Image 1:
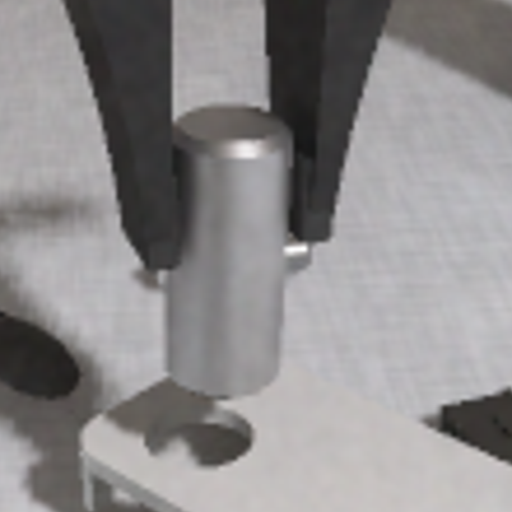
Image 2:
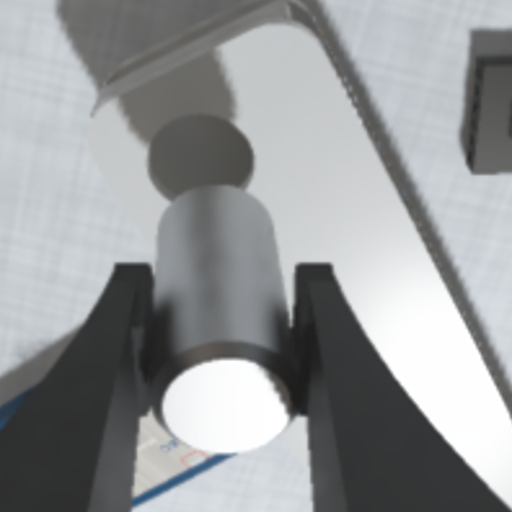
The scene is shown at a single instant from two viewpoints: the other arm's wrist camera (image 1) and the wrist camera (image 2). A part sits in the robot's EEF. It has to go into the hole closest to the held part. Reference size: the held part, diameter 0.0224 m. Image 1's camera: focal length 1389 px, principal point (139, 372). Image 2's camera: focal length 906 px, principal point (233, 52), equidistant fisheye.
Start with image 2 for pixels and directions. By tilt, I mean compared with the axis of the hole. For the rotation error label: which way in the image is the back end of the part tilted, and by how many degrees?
Right, 3°
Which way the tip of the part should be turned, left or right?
It should be turned to the right.
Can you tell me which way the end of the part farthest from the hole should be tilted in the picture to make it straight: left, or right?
Left
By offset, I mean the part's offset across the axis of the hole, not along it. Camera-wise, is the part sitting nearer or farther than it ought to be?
farther
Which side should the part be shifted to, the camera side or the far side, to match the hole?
The camera side, 5.7 mm.
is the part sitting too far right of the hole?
yes
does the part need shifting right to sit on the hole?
no
